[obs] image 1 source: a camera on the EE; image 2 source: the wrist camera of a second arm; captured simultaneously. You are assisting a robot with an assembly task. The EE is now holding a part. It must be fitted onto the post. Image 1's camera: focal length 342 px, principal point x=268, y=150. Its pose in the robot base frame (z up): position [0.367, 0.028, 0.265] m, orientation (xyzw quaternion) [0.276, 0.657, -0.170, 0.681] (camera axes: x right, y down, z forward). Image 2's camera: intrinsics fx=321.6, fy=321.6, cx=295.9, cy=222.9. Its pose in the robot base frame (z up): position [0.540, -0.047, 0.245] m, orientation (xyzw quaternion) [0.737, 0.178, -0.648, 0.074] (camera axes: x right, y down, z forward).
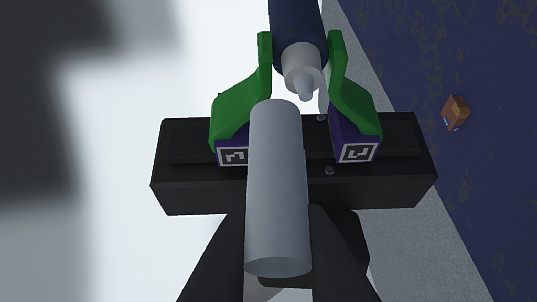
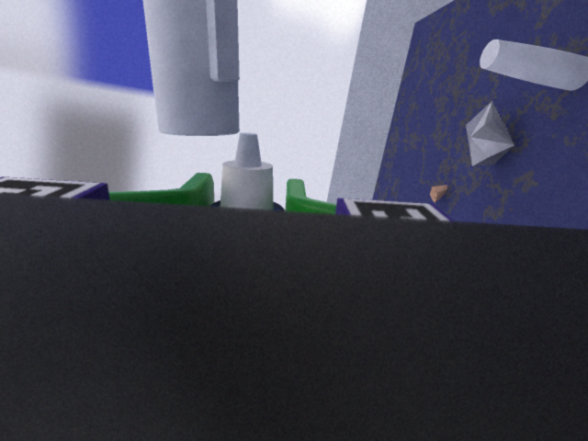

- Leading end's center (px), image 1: x=275, y=115
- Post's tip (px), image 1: x=305, y=97
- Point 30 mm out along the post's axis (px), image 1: x=316, y=169
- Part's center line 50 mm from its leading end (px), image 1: x=277, y=251
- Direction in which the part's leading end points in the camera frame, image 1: [0.00, -0.81, 0.59]
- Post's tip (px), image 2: x=248, y=133
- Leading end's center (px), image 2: x=200, y=131
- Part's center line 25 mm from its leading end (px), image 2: x=191, y=8
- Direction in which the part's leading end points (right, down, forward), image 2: [-0.04, 0.93, 0.37]
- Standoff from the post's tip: 0.0005 m
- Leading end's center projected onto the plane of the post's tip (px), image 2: x=200, y=133
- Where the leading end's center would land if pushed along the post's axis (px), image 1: x=275, y=114

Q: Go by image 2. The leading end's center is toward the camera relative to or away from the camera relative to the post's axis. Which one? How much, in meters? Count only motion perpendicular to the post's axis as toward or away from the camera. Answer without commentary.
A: Toward, 0.0064 m

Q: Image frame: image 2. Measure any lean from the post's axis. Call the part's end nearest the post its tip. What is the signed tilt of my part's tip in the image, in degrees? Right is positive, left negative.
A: 2°

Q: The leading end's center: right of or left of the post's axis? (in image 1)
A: Left

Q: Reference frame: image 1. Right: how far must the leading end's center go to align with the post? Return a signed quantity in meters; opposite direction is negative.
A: 0.0114
